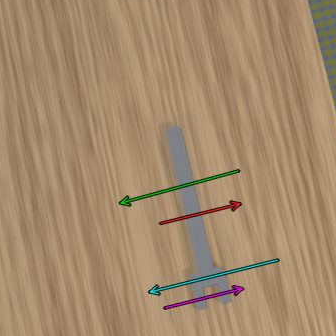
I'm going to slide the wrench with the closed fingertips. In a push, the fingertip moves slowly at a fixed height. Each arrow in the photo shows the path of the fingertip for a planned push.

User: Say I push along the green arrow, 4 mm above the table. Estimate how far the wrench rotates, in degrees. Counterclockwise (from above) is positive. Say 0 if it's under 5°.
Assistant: 46
